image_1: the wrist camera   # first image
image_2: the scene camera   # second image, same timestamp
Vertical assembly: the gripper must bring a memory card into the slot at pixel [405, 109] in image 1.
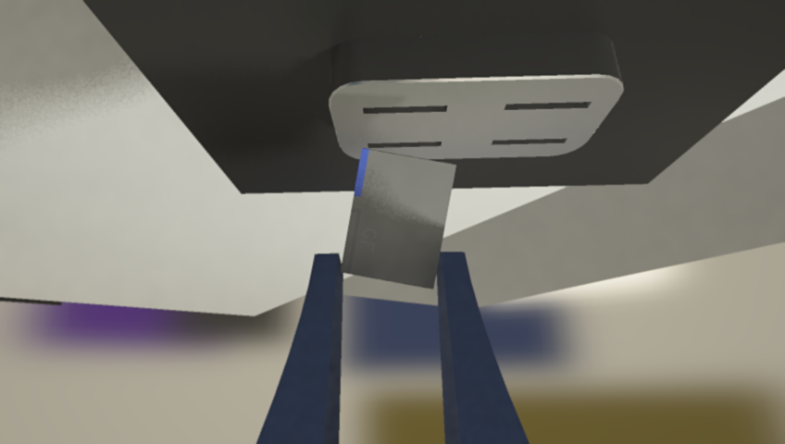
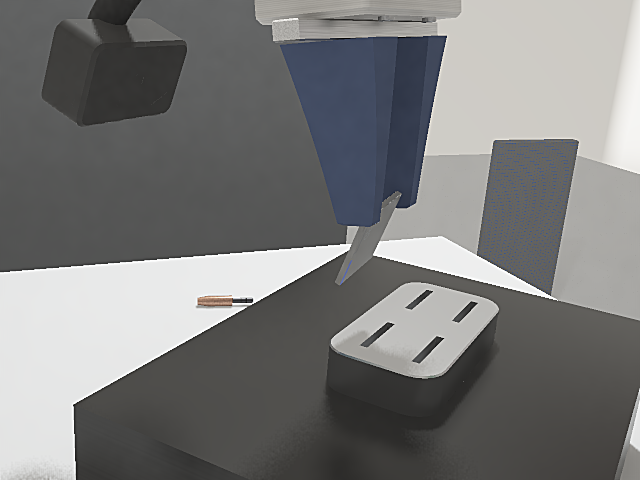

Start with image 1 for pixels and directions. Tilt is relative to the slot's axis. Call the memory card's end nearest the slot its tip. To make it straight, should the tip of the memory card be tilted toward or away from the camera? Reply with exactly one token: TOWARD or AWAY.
AWAY
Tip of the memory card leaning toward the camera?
Yes
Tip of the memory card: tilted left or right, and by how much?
Right by 12°
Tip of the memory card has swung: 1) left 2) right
2
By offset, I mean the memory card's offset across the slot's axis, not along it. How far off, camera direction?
12 mm too close to the camera.
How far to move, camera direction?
12 mm away from the camera.
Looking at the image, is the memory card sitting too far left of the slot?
No
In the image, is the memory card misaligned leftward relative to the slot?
No
